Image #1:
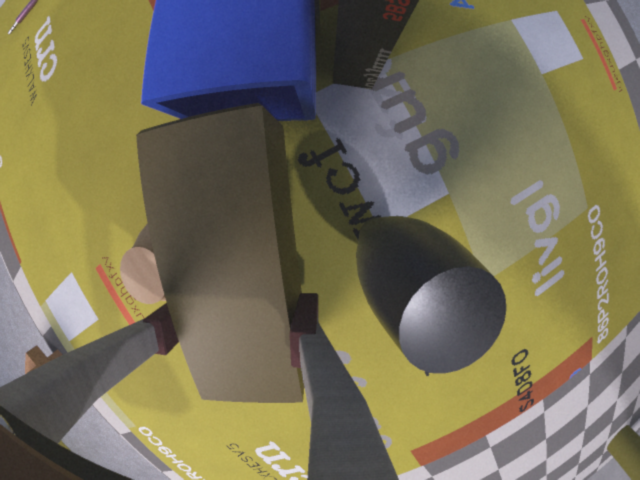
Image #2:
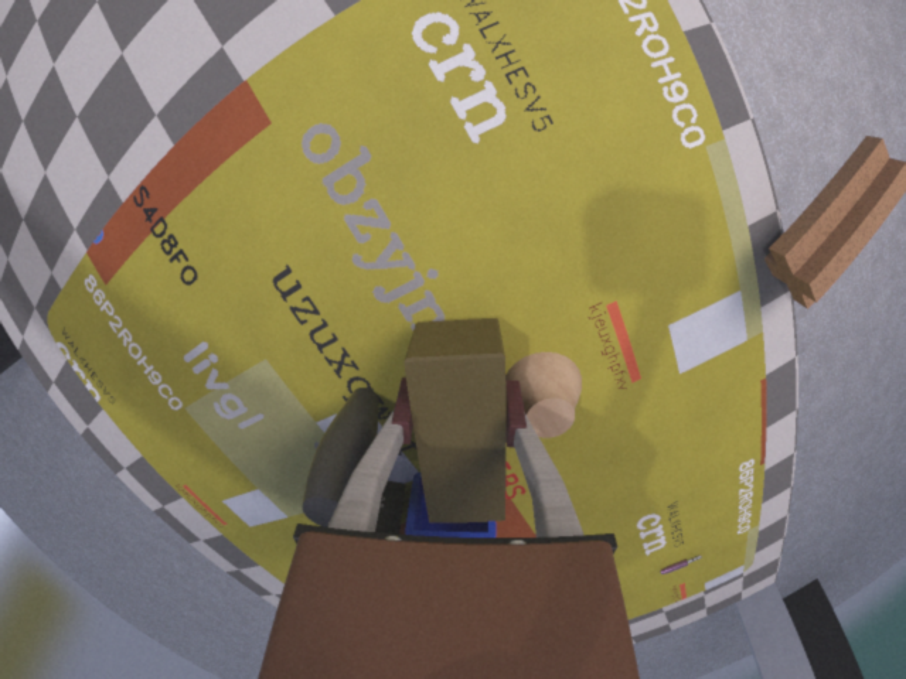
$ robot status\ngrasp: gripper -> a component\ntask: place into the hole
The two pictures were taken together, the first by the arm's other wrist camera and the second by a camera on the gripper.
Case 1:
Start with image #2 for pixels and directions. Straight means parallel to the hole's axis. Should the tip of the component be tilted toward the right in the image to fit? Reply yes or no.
no
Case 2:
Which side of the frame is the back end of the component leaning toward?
Left
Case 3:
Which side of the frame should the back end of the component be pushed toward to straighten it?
Right
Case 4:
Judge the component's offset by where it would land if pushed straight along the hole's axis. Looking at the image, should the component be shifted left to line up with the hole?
Yes
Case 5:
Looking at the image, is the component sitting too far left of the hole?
No
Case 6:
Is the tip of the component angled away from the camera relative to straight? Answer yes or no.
no
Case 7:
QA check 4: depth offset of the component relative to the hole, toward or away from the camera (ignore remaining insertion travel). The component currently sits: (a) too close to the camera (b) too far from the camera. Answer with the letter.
b
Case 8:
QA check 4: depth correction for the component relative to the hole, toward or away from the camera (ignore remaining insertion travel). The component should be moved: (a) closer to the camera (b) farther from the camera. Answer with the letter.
a
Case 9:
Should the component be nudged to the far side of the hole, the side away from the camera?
No
